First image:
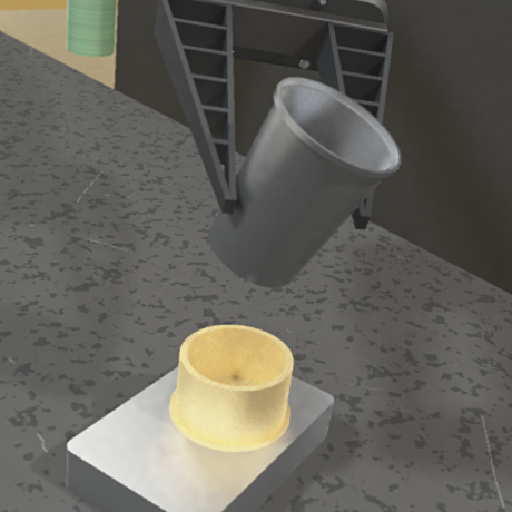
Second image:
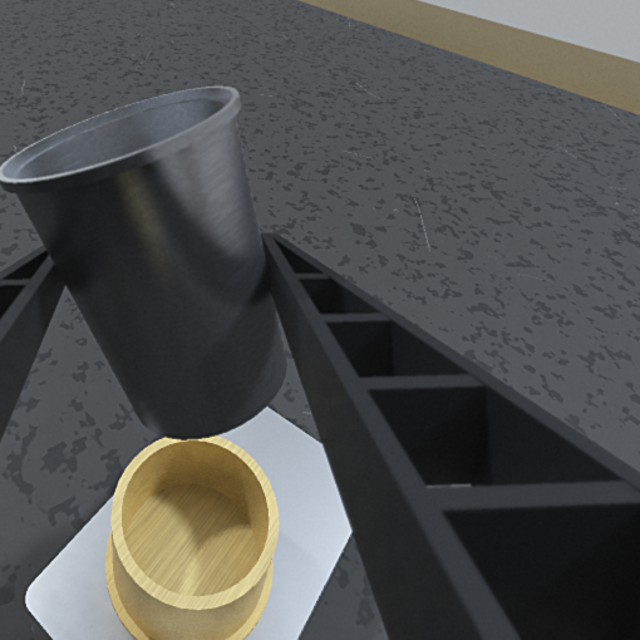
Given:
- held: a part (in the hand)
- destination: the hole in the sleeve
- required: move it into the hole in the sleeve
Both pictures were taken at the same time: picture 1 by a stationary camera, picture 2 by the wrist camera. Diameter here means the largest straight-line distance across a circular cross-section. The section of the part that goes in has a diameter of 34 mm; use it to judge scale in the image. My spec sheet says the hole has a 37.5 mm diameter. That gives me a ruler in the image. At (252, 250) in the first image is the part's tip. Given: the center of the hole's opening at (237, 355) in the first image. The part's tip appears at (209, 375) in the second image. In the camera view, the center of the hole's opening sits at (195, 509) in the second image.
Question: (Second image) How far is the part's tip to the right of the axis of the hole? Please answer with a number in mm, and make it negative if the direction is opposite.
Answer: -1
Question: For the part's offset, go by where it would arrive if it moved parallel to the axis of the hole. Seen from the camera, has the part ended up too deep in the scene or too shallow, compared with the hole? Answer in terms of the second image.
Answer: Too deep
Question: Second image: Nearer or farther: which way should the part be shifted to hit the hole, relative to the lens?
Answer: Nearer
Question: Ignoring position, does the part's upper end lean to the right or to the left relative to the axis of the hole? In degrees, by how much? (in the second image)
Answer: 22° left
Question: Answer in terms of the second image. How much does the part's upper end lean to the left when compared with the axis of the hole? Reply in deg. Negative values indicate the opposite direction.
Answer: 22
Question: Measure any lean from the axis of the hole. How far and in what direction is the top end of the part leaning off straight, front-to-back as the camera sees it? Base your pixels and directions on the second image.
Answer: 10° away from the camera
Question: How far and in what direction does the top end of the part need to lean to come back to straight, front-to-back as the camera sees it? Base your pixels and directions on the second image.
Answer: 10° toward the camera
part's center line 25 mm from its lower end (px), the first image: (289, 198)
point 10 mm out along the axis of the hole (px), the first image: (240, 333)
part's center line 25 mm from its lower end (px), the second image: (173, 277)
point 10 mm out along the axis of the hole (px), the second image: (198, 488)
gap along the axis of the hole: 47 mm
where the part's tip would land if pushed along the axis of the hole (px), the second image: (194, 491)
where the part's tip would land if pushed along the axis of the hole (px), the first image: (238, 362)
